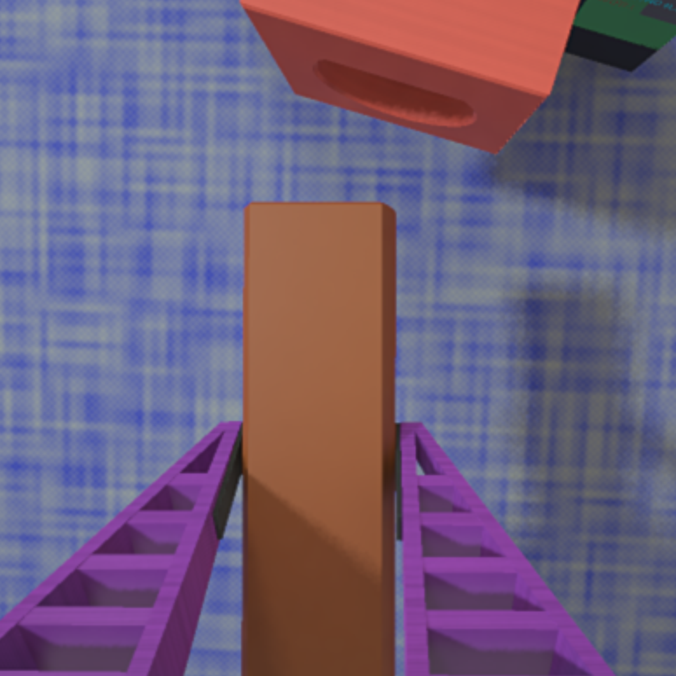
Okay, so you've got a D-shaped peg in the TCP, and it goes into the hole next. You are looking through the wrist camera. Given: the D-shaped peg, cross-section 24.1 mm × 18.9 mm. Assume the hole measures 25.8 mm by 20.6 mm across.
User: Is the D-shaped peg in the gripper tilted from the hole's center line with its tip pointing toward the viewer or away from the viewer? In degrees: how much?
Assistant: Away, 8°
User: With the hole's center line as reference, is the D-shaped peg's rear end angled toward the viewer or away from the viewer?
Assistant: Toward
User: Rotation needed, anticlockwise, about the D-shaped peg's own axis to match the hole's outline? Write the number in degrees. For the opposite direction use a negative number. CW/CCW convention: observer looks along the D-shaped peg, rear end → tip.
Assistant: 0
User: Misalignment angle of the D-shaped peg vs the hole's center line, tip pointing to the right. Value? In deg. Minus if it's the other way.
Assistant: -16
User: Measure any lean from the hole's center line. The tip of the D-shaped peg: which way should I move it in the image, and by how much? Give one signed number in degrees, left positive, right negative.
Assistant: -16°
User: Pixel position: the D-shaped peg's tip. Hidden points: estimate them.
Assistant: (320, 210)
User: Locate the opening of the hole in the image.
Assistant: (394, 95)
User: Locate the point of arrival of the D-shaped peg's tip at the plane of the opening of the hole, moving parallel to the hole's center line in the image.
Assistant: (357, 83)
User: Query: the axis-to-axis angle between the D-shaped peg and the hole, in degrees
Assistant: 18°
